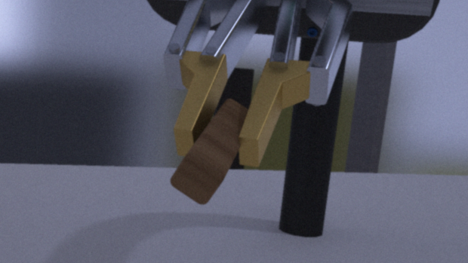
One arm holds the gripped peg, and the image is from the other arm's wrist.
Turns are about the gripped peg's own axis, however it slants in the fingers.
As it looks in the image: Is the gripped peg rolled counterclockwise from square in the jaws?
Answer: No
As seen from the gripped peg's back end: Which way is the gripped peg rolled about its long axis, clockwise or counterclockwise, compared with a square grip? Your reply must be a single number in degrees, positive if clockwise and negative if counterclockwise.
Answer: -29
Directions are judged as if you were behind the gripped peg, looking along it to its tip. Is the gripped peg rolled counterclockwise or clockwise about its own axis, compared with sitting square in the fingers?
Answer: Counterclockwise
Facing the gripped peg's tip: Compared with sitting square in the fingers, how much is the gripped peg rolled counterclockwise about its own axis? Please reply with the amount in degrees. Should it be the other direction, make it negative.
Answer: -29
